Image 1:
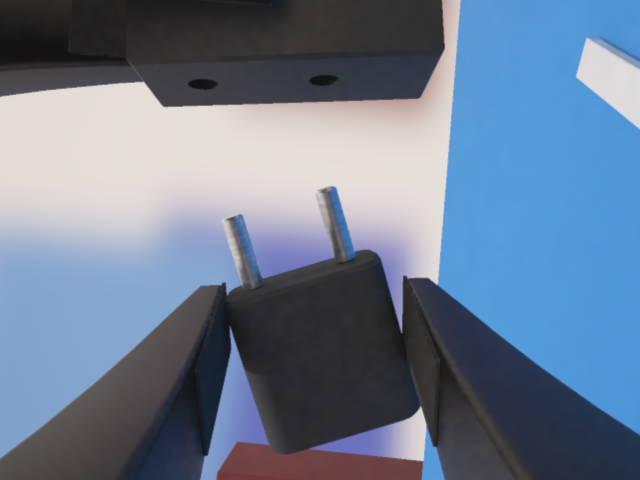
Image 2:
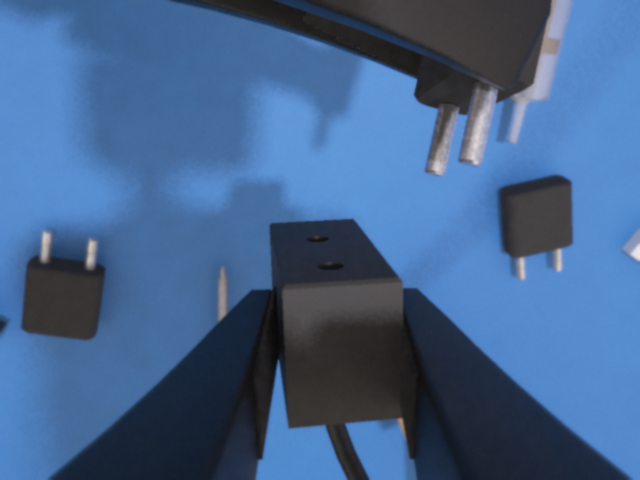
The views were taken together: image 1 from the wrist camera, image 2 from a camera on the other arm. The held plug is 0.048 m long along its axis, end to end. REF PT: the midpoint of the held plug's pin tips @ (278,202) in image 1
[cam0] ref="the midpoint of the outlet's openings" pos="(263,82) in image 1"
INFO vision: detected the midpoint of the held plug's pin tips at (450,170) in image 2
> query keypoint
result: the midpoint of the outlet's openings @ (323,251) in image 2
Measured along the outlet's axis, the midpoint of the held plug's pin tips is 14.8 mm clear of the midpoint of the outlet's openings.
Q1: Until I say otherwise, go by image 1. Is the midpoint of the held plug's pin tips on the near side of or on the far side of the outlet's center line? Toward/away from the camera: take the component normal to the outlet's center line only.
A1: far side

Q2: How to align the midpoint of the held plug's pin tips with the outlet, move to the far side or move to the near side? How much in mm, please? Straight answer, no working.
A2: near side, 25 mm

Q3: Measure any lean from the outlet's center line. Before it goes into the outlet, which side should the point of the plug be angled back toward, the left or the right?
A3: It should be angled back toward the right.

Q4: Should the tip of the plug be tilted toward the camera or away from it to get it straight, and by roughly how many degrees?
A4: Away from the camera, 15.8°

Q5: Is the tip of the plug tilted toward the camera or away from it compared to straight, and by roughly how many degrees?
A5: Toward the camera, 15.8°

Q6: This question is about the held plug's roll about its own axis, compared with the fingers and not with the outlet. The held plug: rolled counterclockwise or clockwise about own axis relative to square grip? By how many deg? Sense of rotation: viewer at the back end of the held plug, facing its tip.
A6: clockwise, 2.1°

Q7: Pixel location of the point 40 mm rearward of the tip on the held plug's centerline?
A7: (334,387)

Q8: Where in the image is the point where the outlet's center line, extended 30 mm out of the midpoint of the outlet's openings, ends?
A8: (269,273)

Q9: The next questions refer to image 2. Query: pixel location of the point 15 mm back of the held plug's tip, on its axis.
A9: (466,94)

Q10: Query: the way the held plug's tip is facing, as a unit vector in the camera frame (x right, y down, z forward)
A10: [-0.22, 0.97, -0.03]

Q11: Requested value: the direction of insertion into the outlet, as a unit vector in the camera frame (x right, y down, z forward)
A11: [0.03, 0.96, 0.26]

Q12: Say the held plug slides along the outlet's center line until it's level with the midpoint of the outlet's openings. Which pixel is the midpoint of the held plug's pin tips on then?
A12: (447,243)

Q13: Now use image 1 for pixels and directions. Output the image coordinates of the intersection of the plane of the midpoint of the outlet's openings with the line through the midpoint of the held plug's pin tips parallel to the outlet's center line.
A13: (276,127)

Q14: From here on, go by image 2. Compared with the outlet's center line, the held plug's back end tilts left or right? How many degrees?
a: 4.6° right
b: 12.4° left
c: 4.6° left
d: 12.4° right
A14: d

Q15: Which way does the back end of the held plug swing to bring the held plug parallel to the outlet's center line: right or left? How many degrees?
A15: left, 12.4°
